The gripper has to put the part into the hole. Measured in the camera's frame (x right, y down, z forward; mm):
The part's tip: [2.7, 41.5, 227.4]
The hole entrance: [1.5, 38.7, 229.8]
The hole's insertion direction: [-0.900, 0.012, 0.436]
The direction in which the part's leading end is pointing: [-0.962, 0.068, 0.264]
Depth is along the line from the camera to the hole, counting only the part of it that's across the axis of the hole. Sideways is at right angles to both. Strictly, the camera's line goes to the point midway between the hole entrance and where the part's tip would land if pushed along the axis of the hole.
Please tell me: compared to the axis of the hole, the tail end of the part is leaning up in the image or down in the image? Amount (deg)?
5° up
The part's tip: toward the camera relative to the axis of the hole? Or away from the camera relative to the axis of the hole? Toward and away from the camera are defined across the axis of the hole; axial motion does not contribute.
Toward
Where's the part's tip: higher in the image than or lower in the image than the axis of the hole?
Lower
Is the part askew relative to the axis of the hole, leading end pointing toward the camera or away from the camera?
Toward
